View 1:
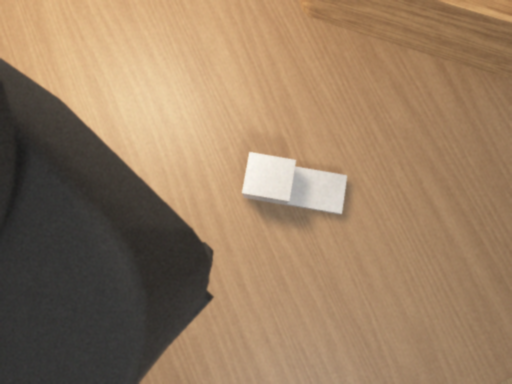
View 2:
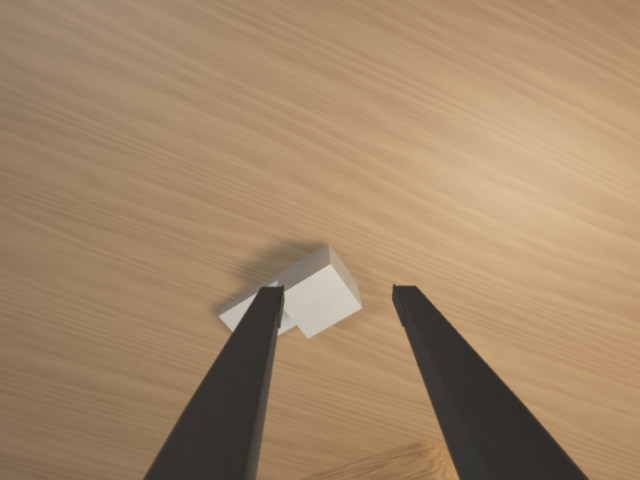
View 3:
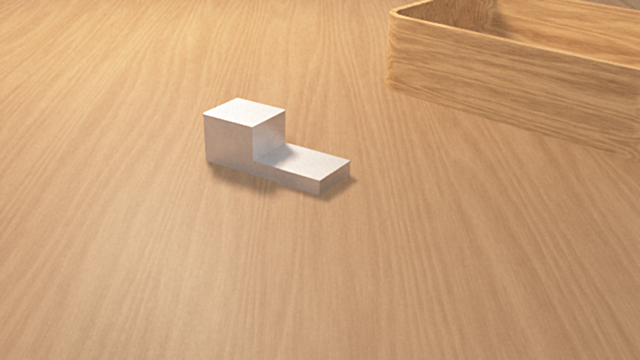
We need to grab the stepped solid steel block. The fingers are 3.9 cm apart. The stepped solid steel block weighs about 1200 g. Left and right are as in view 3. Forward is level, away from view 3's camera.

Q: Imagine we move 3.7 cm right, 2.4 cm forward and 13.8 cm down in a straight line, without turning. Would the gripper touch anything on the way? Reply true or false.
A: false
